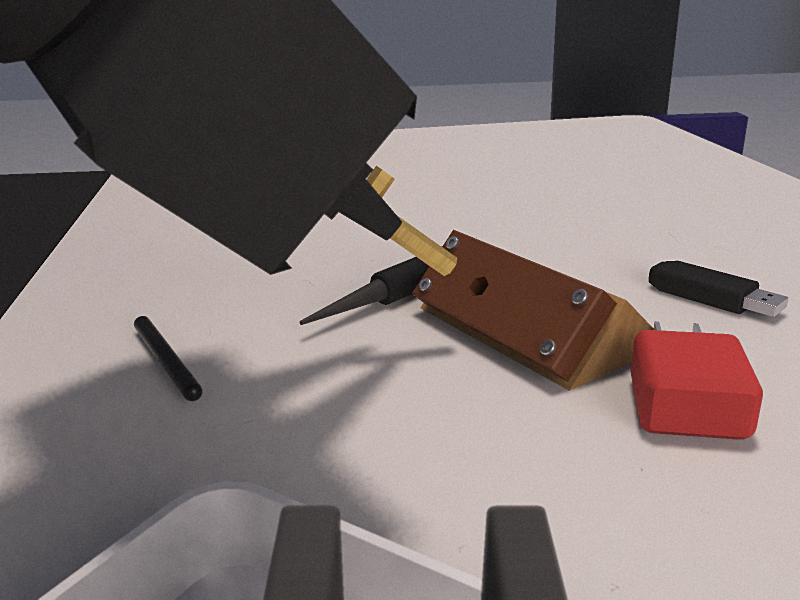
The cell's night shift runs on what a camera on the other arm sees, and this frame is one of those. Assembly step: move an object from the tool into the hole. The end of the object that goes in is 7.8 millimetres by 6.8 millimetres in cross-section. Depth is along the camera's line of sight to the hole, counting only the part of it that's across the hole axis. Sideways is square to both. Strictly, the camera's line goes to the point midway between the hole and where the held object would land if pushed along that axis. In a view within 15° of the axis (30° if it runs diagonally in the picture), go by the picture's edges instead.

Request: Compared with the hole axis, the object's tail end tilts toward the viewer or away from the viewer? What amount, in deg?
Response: 25.3 degrees away
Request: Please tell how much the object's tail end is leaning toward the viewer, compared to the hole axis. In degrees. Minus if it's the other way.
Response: -25.3
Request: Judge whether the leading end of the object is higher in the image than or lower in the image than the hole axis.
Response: Lower
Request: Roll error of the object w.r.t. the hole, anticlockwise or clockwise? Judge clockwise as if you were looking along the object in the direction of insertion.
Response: Clockwise
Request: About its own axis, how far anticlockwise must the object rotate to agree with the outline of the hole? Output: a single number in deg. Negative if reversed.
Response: 9.7
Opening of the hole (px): [478, 286]
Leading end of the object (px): [451, 267]
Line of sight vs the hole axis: 45.0 degrees
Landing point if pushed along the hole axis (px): [477, 288]
